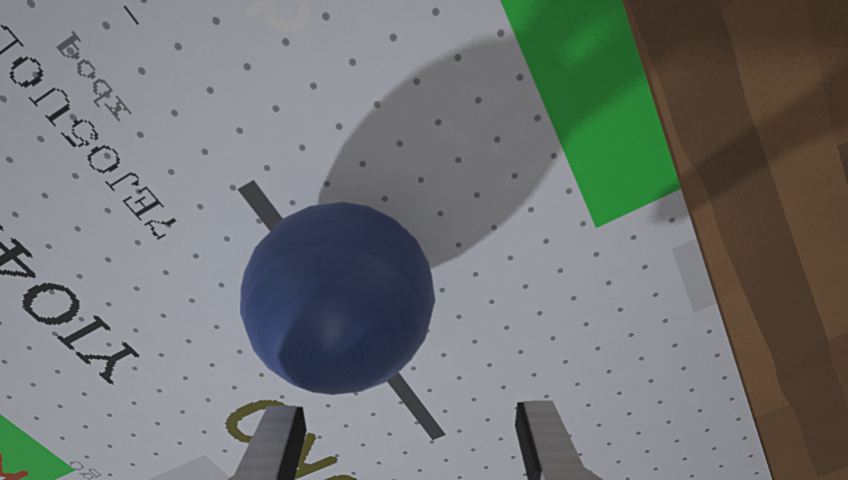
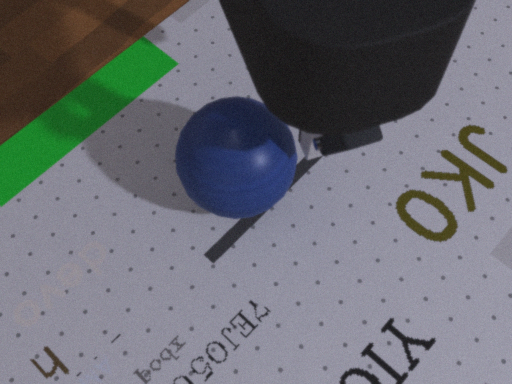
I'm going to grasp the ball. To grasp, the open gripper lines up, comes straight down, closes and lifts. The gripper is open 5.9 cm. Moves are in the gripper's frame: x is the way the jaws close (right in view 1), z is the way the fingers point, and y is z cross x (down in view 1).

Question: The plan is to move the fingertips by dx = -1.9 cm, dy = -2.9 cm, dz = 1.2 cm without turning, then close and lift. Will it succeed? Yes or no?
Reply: Yes
